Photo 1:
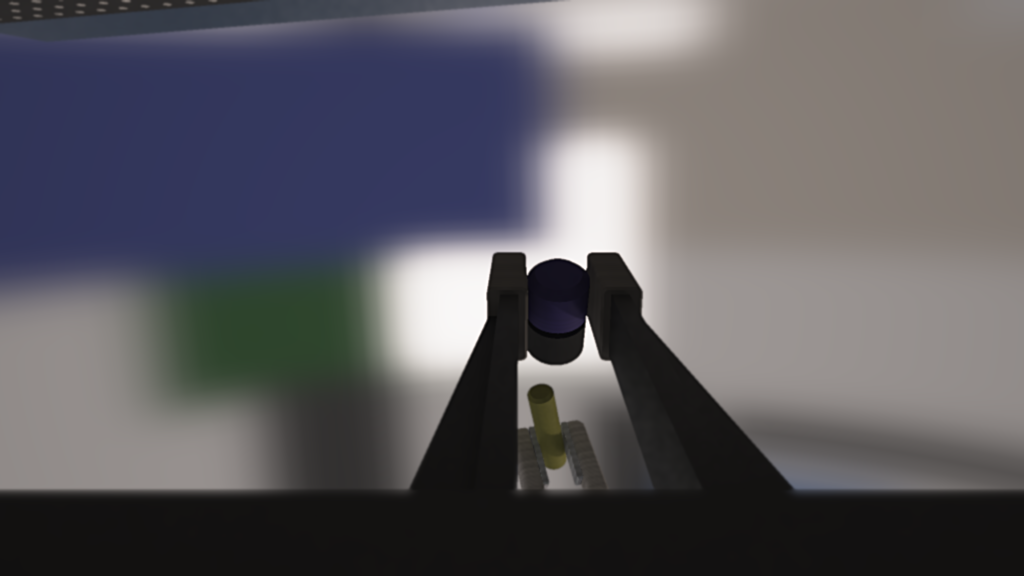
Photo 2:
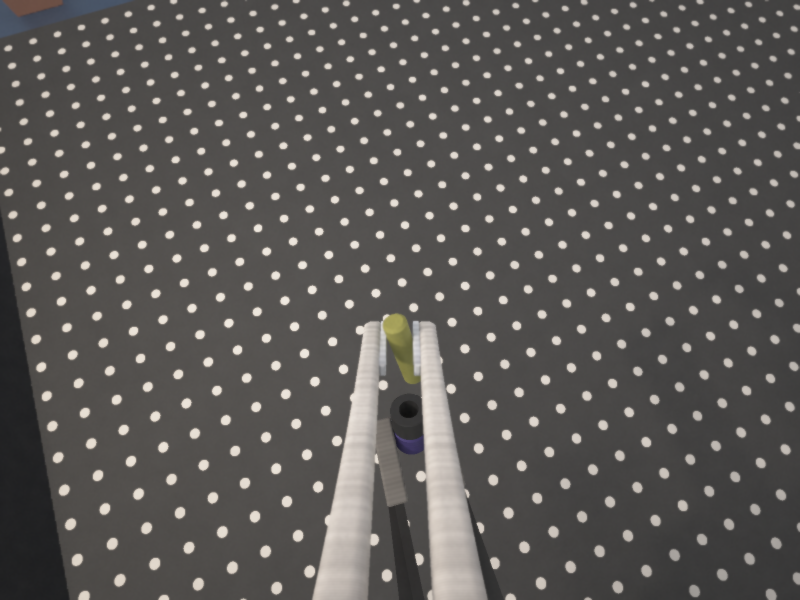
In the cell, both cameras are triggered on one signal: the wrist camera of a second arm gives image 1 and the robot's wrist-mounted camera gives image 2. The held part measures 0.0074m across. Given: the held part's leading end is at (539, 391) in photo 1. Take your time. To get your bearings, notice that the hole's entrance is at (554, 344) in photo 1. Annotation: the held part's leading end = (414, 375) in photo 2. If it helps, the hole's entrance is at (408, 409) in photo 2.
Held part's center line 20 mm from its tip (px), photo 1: (549, 437)
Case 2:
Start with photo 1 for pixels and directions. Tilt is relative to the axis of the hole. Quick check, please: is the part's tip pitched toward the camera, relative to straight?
No
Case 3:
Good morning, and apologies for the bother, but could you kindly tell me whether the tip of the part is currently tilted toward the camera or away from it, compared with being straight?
Away
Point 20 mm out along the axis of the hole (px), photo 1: (552, 393)
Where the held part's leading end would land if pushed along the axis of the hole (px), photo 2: (416, 406)
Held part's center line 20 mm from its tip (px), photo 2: (402, 343)
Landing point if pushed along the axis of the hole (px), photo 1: (541, 343)
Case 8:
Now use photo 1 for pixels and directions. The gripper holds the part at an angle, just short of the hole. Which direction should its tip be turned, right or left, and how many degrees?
Right, 10 degrees
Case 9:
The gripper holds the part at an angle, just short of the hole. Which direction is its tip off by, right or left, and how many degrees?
Left, 10 degrees
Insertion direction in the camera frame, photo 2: [0.08, 0.74, 0.67]
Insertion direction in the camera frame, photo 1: [0.00, -0.72, -0.70]
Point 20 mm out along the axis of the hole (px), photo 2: (405, 377)
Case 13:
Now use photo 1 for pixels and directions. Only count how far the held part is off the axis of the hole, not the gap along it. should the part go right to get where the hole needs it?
yes
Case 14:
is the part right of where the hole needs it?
no
